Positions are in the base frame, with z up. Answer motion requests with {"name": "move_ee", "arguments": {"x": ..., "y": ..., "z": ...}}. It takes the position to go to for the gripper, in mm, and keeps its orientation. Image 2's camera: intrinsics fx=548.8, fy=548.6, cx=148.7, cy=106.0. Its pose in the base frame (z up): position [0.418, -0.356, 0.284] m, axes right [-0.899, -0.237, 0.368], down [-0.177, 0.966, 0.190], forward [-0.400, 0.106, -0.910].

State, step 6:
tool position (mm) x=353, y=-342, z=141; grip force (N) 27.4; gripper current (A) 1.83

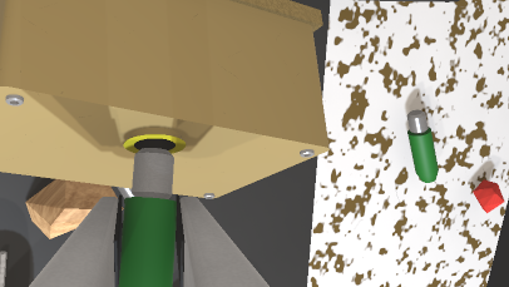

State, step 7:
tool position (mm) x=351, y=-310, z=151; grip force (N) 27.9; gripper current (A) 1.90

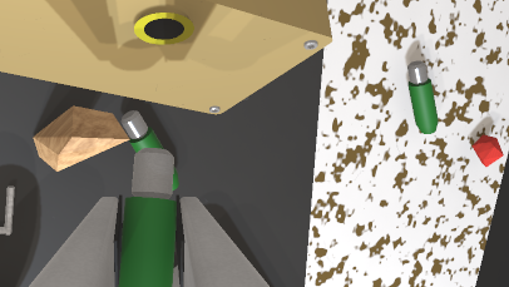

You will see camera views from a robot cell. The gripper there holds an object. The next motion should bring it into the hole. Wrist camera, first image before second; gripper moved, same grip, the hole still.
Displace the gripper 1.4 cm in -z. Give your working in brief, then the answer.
Now at x=351, y=-310, z=151
Move by x=0, y=0, z=-14
x: 351 + 0 = 351
y: -310 + 0 = -310
z: 151 - 14 = 137
So: {"name": "move_ee", "arguments": {"x": 351, "y": -310, "z": 137}}
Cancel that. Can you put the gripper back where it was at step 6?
{"name": "move_ee", "arguments": {"x": 353, "y": -342, "z": 141}}
